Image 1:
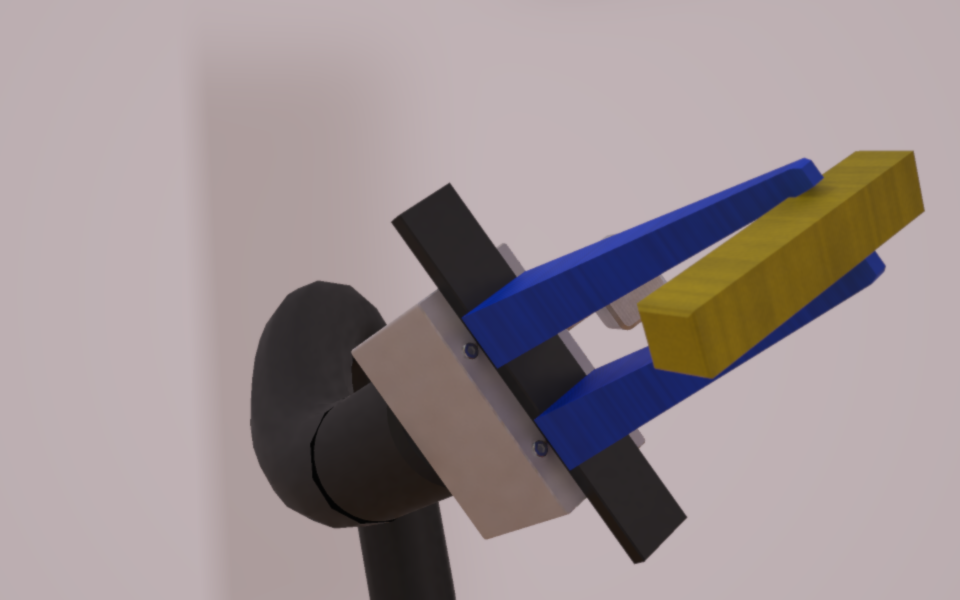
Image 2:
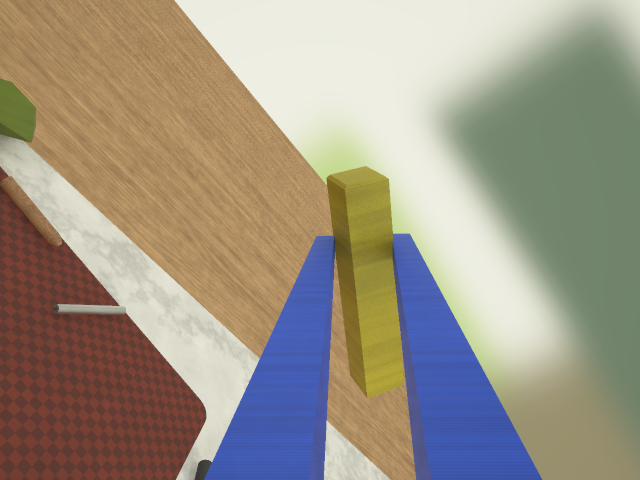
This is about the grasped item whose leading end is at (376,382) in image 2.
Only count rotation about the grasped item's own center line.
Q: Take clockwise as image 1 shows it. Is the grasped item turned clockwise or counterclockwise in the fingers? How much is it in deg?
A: Clockwise, 25 degrees
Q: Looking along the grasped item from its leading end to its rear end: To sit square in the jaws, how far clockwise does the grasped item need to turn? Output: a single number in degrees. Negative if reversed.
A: -25
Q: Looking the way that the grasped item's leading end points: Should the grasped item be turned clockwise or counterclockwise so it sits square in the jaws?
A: Clockwise
